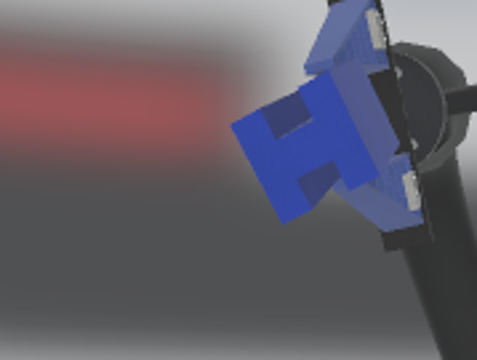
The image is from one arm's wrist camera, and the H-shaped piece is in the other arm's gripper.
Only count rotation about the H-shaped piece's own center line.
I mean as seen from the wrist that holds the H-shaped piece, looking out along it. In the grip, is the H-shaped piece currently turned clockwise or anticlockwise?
clockwise
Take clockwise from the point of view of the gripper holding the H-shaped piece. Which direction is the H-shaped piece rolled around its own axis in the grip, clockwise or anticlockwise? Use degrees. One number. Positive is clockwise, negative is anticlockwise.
+12.8
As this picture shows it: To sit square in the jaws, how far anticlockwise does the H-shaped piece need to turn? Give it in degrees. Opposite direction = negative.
-12.8
